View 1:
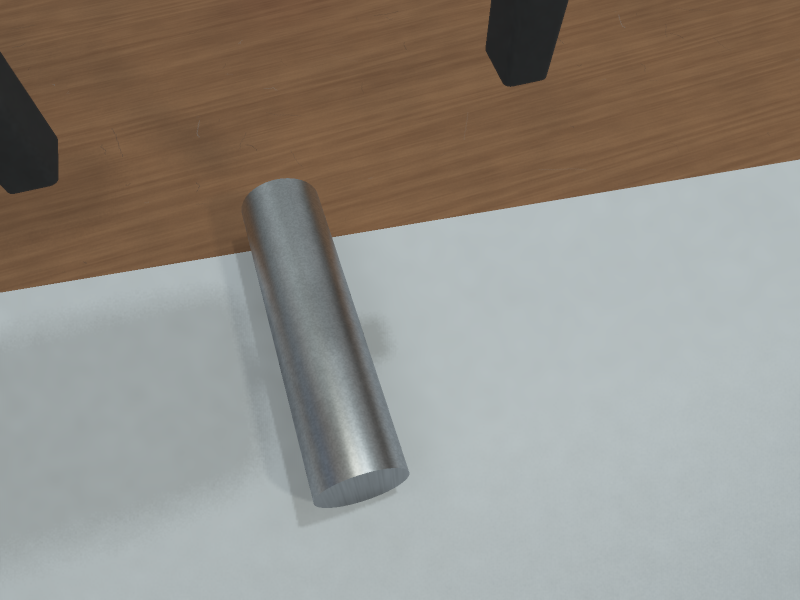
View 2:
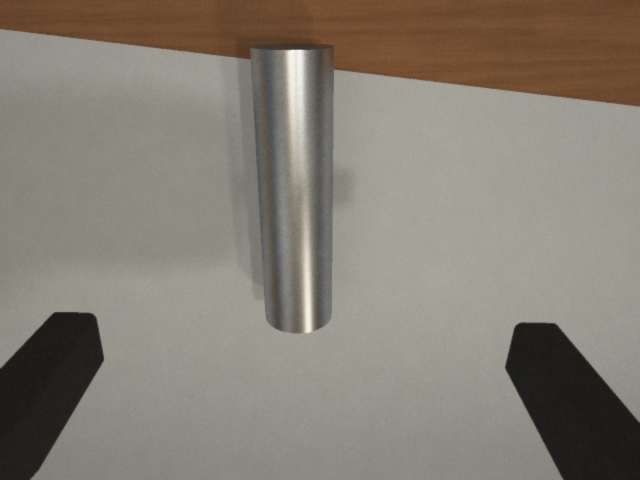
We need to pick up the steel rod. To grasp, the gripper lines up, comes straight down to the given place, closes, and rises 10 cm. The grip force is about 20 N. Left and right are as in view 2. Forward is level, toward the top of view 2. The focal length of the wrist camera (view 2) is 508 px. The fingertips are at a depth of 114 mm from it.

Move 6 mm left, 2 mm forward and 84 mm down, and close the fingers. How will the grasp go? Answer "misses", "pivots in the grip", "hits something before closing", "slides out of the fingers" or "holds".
slides out of the fingers
